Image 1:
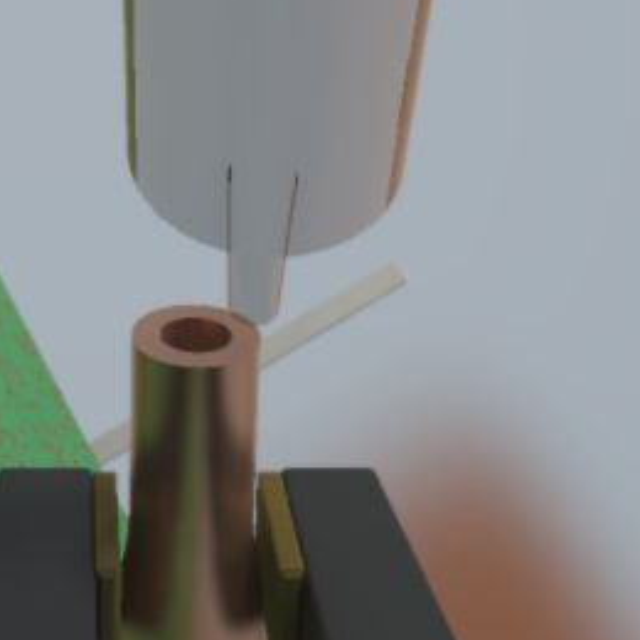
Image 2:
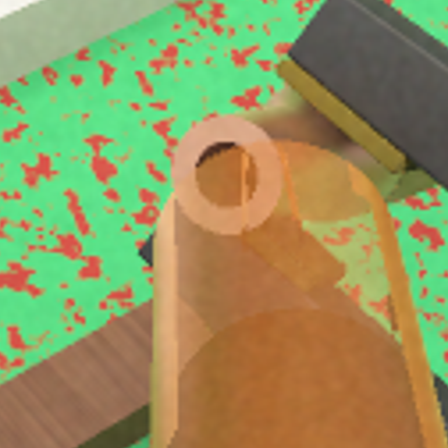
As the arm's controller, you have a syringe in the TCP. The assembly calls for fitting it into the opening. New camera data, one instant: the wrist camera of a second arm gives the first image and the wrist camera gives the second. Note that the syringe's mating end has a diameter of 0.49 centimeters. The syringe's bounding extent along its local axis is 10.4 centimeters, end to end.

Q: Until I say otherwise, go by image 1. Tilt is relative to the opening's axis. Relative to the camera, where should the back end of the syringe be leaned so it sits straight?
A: Away from the camera

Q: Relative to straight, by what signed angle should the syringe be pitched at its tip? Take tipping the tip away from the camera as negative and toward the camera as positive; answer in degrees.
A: +27°

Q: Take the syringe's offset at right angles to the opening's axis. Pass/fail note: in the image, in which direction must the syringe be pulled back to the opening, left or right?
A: Left

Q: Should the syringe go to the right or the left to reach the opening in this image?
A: The left

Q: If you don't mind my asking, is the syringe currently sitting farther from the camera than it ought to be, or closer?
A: closer
